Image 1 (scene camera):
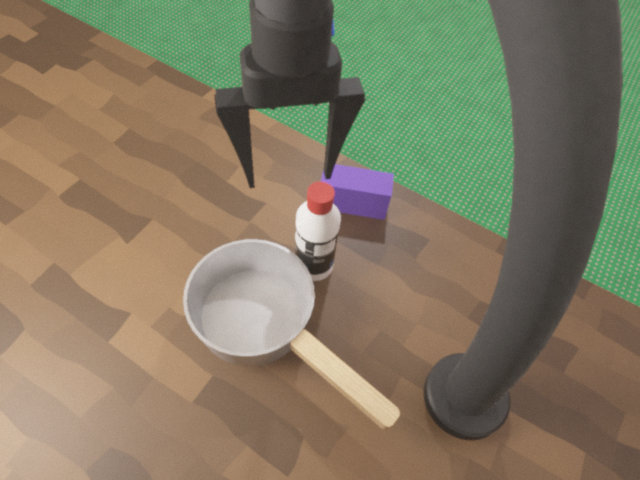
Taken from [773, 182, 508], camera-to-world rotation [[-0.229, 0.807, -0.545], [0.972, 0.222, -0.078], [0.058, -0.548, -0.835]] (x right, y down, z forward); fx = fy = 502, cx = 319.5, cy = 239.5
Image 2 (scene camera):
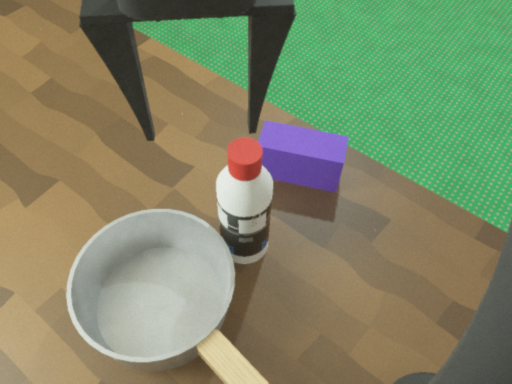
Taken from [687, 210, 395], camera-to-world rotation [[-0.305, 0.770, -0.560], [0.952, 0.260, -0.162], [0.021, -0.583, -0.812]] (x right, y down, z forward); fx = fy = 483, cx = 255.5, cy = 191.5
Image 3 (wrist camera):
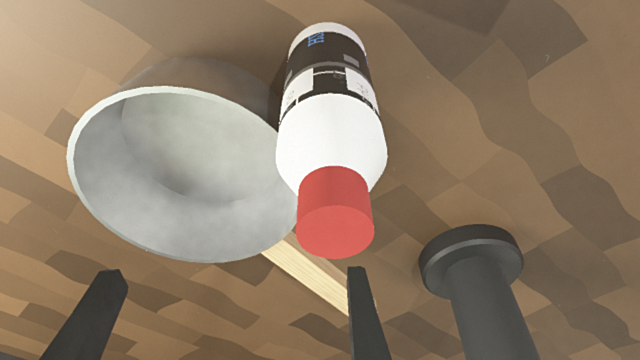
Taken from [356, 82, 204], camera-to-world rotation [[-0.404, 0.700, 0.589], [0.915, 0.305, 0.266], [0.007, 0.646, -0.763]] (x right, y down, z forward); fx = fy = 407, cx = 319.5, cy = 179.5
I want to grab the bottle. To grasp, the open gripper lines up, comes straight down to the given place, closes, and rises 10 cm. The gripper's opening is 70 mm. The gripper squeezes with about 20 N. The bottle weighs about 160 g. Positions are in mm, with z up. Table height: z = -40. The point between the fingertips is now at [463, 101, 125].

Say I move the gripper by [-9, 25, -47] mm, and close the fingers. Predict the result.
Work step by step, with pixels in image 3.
Open fingertips: [231, 184] and [404, 182]
Their height above the table: 119 mm
Way in: clear.
The fingers overlap it by 26 mm from their tips.
Width at the pads: 31 mm
Once gripped, the pads press on it about 15° from head-on.
Weight: about 160 g
Center of mass: [329, 112], 1 mm horizontally from the middle of where it's gripped
The pads can hold that.
Answer: It's held firmly, and lifts cleanly.

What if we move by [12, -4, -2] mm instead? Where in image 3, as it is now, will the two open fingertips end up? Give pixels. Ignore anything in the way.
[107, 291] and [318, 288]

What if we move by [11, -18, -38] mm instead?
[107, 202] and [287, 200]

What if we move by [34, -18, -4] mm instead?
[66, 308] and [260, 305]

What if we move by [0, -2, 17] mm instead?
[93, 327] and [343, 324]

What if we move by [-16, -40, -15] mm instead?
[7, 172] and [246, 169]

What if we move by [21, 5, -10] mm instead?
[140, 290] and [331, 288]

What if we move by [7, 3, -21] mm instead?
[150, 243] and [342, 241]
